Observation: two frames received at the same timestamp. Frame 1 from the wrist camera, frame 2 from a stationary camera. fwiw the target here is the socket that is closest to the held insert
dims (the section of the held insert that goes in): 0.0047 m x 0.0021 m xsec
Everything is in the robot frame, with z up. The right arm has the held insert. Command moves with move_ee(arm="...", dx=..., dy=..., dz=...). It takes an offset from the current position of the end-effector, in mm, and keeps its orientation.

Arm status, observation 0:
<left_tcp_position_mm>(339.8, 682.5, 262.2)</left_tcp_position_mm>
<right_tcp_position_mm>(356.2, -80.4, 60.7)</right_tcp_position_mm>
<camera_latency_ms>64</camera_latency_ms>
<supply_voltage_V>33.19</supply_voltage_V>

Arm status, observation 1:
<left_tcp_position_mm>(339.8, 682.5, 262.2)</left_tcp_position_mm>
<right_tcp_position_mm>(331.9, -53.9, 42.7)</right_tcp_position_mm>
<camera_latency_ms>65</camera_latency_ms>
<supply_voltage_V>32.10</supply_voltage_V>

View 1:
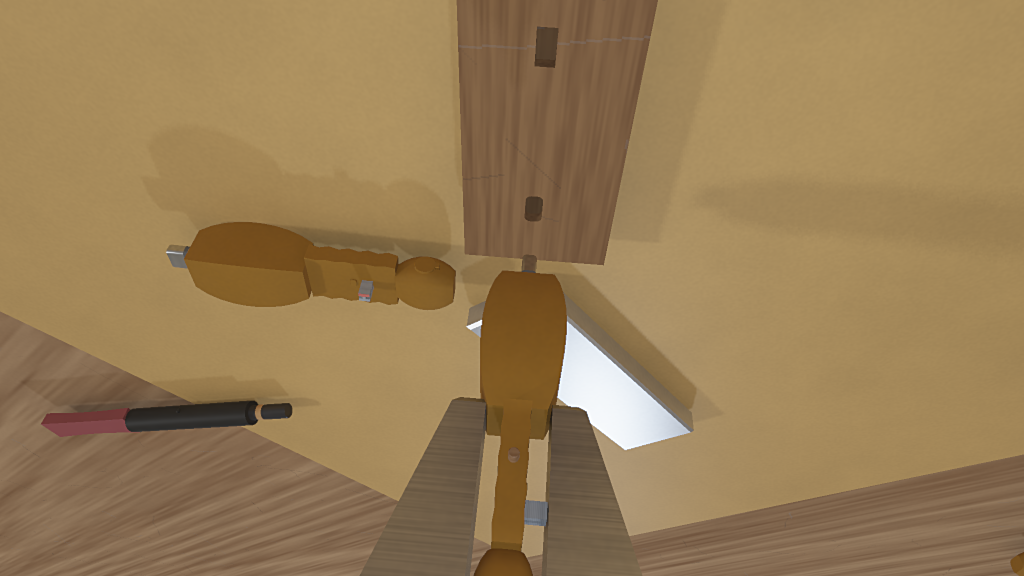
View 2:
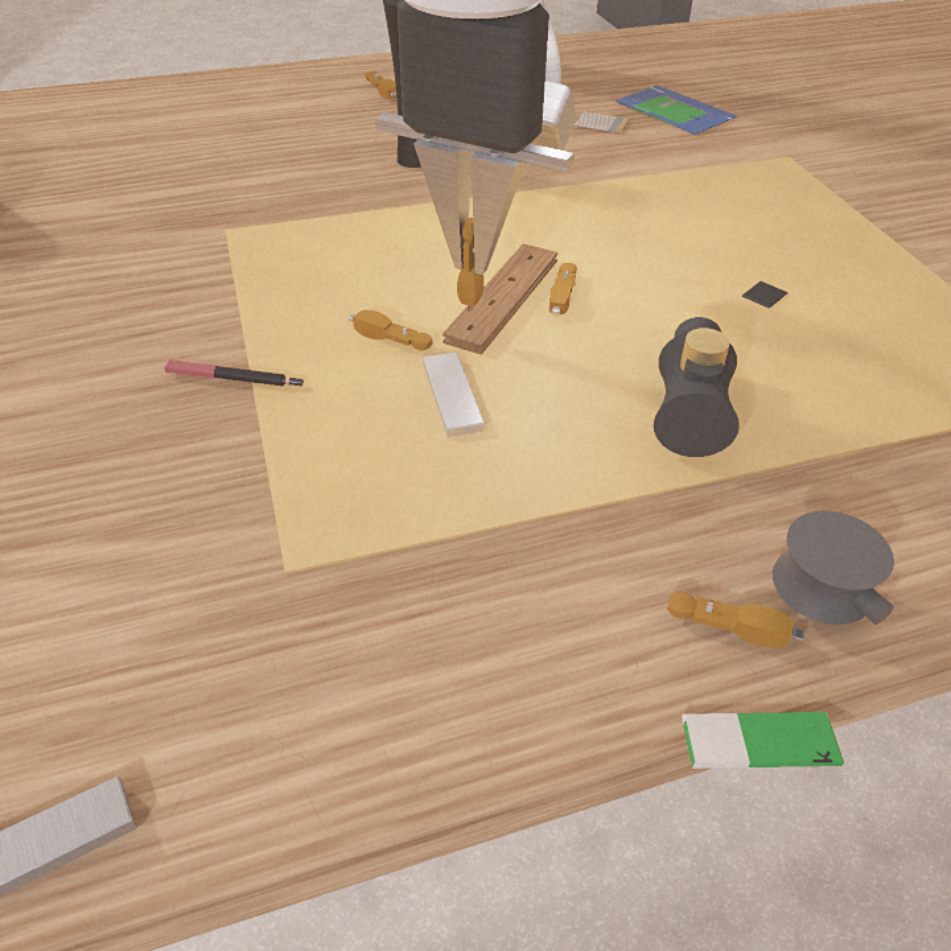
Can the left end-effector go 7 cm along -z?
move_ee(arm="left", dx=0.0, dy=0.0, dz=-70.0)
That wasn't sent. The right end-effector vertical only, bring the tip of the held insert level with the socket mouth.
move_ee(arm="right", dx=0.0, dy=0.0, dz=-11.9)
